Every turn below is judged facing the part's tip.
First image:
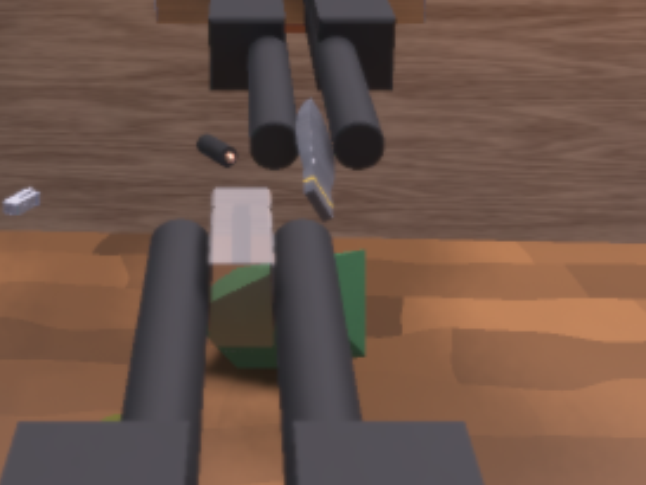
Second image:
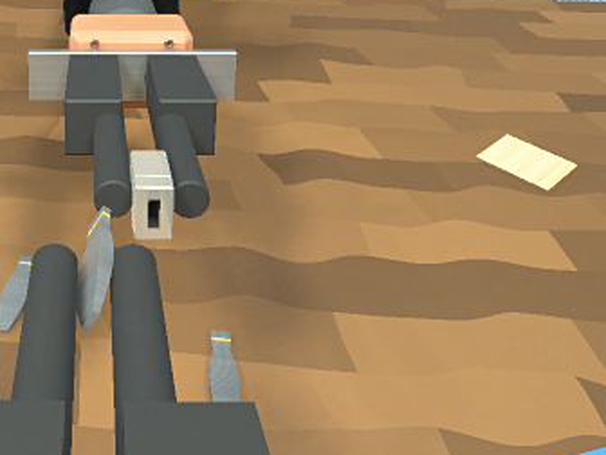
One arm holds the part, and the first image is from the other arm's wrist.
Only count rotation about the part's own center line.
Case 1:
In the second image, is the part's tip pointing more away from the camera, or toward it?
Away

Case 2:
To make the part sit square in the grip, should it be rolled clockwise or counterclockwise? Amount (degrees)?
Clockwise, 31 degrees
